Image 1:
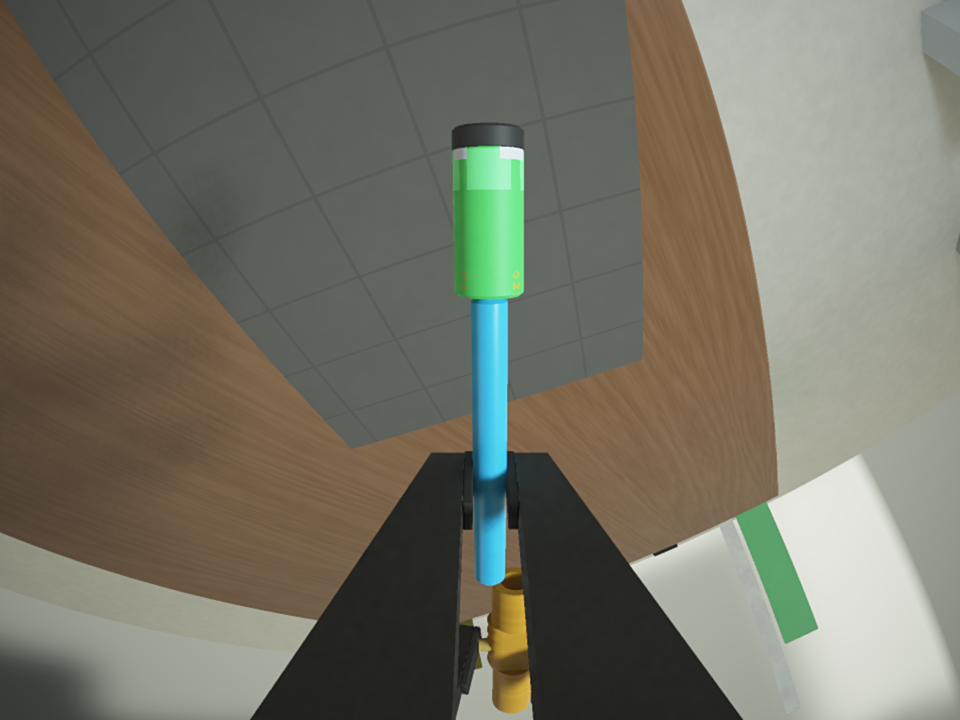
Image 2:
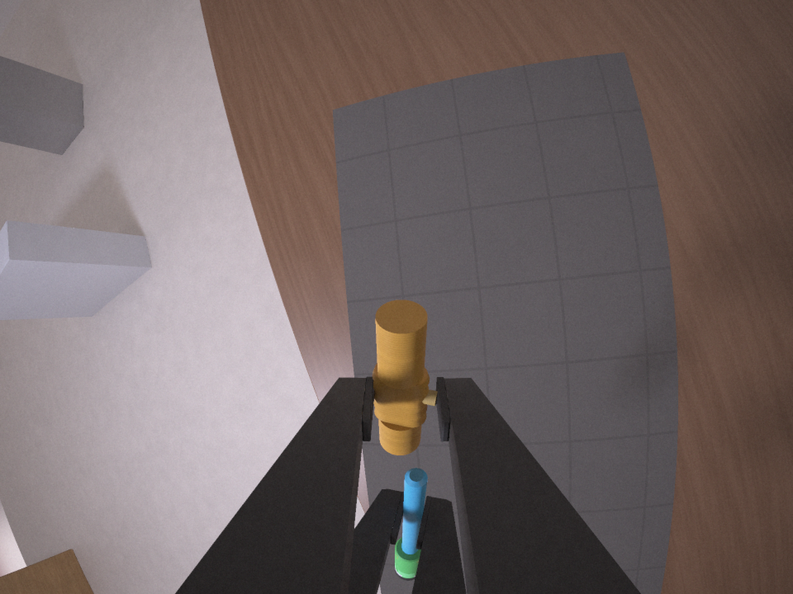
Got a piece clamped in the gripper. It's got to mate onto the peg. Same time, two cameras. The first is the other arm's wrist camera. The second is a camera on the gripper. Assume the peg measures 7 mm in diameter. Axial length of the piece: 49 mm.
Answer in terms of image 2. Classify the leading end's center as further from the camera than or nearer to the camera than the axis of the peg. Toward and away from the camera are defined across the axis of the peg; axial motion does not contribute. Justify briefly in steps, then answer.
Image 2: leading end at x=400, y=438, peg at x=416, y=475
Image 1: leading end at x=515, y=580, peg at x=489, y=579
Let g be the gap along the axis, d the offset away from image 2's camera, and s the offset to the right in image 2
s ≈ -5.4 mm
In image 2 it looks 10.8 mm out along the axis: 0.49 g + 0.87 d + 0.04 s = 10.8
In image 1 it looks 0.3 mm out along the axis: 0.77 g - 0.63 d - 0.09 s = 0.3
Solving: g = 6.9 mm, d = 8.8 mm
Final answer: further
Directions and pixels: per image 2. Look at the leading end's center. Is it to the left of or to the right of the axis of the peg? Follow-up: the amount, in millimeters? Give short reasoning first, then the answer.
Leading end at x=400, y=438, peg at x=416, y=475
Gap along the axis ≈ 6.9 mm
Pushed straight on, it lands at x=399, y=450
Its miss has a component of 17.6 px to the left
Scale that way ≈ 3.27 px/mm
Offset = 17.6 / 3.27 = 5.4 mm
Final answer: 5.4 mm left
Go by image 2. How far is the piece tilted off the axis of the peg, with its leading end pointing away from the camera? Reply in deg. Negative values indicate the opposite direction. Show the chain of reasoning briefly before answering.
Leading end at x=400, y=438
30 mm back along its center line: x=400, y=373
If it were straight, that would be at x=401, y=372
The difference has a component of 0.9 px nearer to the camera
At about 2.94 px/mm, that's 0.9 / 2.94 = 0.3 mm
Its rear end leans asin(0.3 / 30) = 1° that way, so its leading end points further from the camera
Final answer: 1
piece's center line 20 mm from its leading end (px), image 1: x=513, y=635
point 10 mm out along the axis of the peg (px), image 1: x=489, y=610
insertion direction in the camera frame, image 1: [-0.01, -0.96, -0.27]
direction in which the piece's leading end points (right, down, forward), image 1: [-0.01, -0.97, -0.26]
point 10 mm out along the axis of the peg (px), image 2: x=417, y=458
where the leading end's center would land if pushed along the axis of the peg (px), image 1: x=516, y=559
